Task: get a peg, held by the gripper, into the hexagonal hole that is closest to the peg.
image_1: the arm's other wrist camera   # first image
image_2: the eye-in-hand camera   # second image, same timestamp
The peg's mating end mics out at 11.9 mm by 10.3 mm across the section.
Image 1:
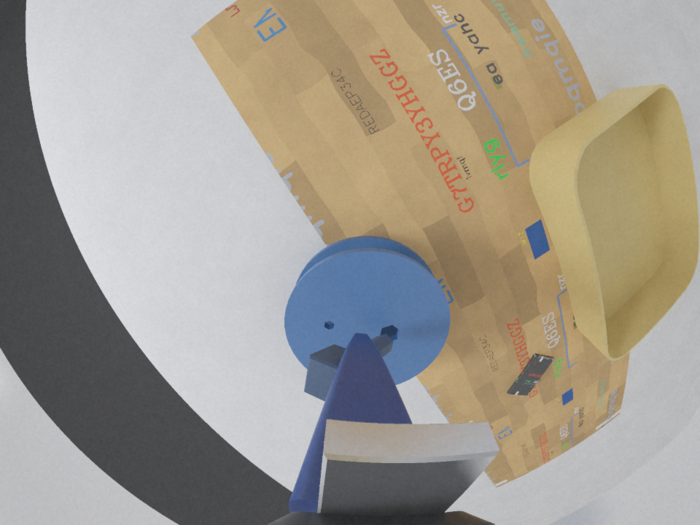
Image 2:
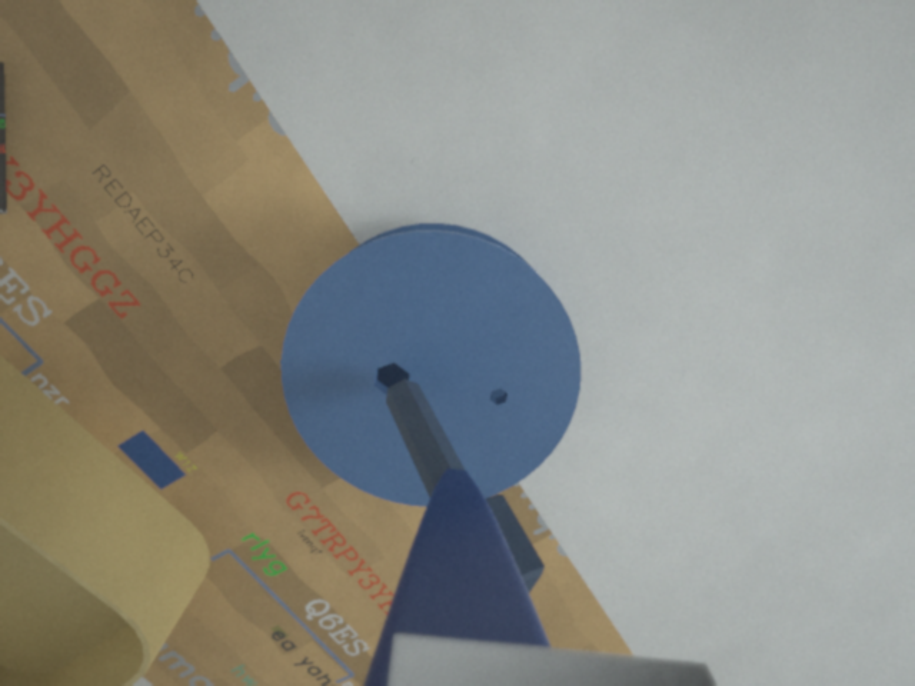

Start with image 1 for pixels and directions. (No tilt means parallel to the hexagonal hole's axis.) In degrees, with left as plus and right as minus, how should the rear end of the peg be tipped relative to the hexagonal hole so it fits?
-20°
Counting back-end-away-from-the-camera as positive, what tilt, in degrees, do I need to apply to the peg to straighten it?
27 degrees
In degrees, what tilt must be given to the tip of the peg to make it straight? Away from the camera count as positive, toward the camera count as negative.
-27°
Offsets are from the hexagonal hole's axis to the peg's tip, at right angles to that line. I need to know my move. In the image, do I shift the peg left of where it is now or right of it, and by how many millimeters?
Right of it, 4.4 mm
